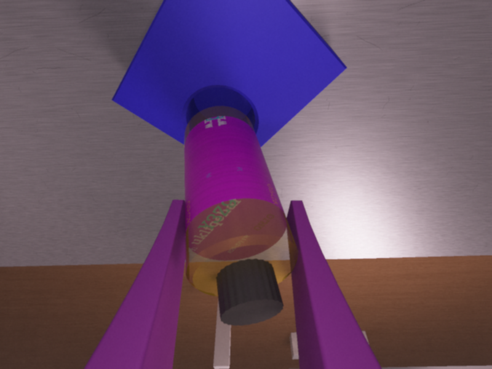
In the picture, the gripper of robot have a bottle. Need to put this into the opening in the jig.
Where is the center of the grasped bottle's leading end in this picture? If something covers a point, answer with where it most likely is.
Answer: [219, 136]
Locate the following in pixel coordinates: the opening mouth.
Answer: [220, 122]
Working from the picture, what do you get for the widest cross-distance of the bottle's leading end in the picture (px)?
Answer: 61 px
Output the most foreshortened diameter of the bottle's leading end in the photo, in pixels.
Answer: 52 px
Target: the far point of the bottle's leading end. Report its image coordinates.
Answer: [216, 160]
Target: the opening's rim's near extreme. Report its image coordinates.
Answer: [224, 89]
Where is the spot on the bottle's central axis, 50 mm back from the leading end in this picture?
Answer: [232, 206]
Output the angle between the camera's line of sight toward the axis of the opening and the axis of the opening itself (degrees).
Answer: 30.6 deg
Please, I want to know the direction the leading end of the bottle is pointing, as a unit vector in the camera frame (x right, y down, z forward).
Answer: [-0.17, -0.69, 0.70]
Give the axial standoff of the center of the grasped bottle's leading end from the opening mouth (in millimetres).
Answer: 7.6 mm
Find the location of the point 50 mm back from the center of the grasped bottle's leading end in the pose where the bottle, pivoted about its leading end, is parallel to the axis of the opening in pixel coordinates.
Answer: [211, 206]
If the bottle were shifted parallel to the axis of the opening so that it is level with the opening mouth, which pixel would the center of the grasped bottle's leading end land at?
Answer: [220, 128]
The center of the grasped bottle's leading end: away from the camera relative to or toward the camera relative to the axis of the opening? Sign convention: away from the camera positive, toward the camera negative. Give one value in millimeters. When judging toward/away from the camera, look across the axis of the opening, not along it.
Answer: 3.6
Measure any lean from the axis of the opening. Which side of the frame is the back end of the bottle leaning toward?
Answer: Right
